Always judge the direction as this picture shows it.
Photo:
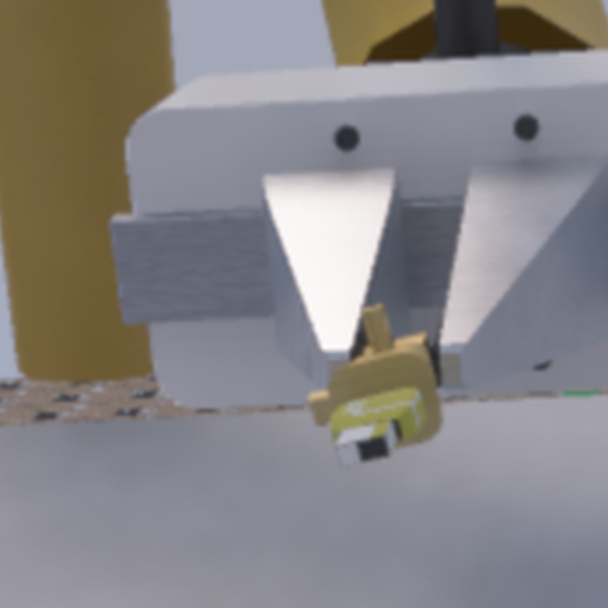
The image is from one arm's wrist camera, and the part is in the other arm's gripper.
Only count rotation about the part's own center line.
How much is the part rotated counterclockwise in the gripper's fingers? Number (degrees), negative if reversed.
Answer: 11
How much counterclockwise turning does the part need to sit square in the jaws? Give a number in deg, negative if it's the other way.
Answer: -11
